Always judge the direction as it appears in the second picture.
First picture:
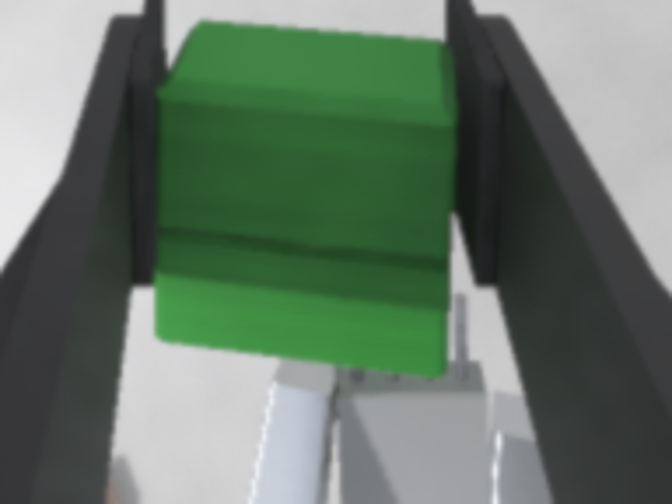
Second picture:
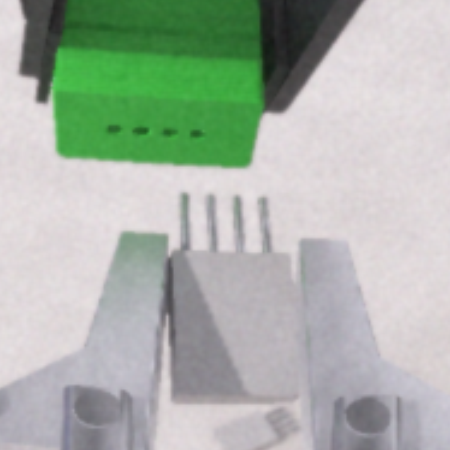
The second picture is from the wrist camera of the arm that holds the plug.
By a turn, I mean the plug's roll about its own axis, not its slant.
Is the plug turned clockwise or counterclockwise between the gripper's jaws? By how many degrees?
clockwise, 11.0 degrees
